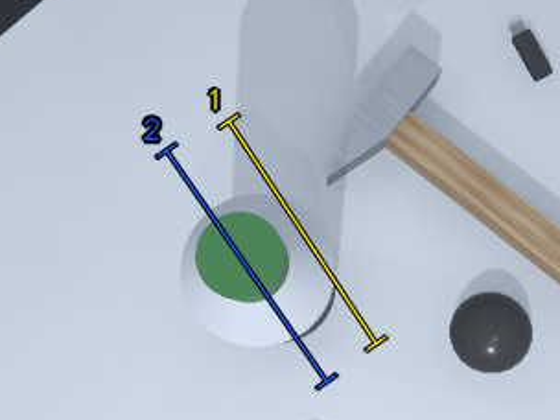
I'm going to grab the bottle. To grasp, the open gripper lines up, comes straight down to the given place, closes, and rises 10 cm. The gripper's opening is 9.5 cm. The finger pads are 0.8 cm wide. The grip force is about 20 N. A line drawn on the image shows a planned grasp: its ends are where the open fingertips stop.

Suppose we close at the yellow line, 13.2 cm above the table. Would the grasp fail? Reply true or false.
true
